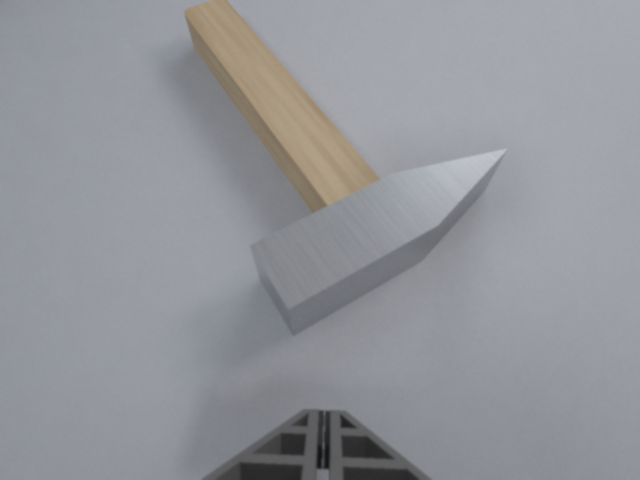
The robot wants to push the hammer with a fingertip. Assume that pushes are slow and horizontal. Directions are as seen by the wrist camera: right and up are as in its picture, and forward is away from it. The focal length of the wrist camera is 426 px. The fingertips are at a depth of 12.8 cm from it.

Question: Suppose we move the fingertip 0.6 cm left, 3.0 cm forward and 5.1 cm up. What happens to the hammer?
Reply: It slides, and turns clockwise by about 25° (seen from above).
